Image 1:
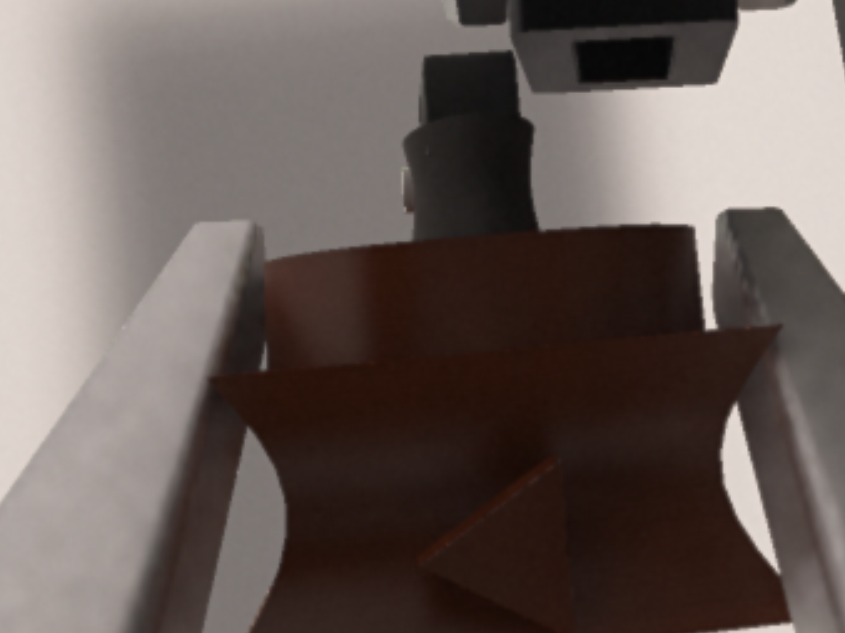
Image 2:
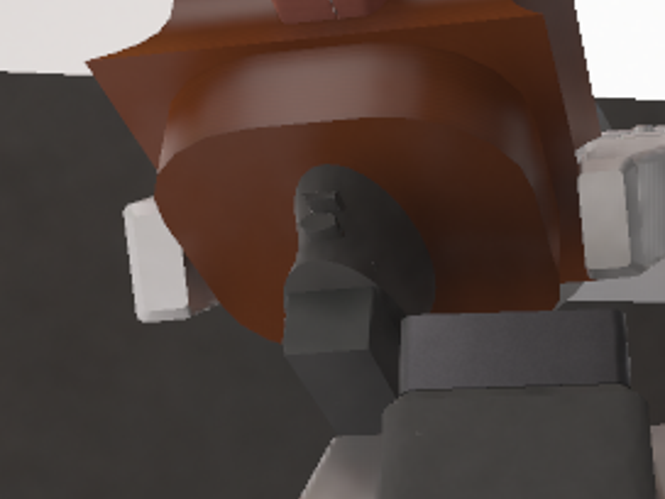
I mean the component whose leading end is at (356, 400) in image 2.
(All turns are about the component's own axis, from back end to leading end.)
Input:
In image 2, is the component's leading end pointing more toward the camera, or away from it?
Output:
toward

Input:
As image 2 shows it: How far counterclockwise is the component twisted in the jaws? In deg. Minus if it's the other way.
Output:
4

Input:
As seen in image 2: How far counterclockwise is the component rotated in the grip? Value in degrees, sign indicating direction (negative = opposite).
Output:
4

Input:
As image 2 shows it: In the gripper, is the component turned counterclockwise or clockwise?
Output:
counterclockwise
